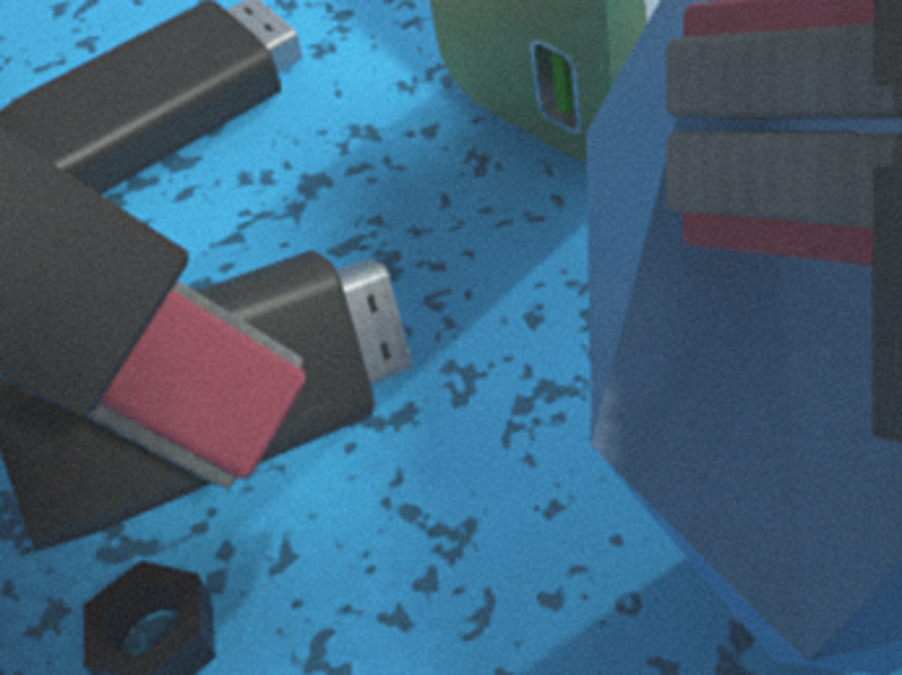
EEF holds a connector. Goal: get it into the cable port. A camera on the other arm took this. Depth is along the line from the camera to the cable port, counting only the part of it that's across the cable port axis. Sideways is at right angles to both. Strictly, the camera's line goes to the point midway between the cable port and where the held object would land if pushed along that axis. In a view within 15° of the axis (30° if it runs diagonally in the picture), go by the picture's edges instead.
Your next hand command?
Swing the connector's rear end 20° down in the image and 4° towards the camera, pivoting on its tip. Turn it 31° clockwise, as seen from its rear end. Shift the connector 9 mm up in the image and 7 mm away from the camera. Then guide it straight in.
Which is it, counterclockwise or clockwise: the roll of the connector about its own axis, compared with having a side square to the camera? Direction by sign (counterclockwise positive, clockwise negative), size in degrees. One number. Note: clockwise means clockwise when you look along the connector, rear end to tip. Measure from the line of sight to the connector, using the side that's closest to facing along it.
-18
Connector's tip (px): (391,313)
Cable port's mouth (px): (555,86)
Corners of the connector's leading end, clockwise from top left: (367,256), (386,264), (415,371), (395,359)
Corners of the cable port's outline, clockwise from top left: (533,40), (571,59), (578,132), (541,112)
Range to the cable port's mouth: 19.7 cm
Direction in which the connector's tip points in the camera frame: [0.83, -0.29, 0.48]
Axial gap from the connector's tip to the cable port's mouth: 44 mm
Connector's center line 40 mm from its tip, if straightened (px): (123,551)
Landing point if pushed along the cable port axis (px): (613,116)
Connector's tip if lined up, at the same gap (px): (332,274)
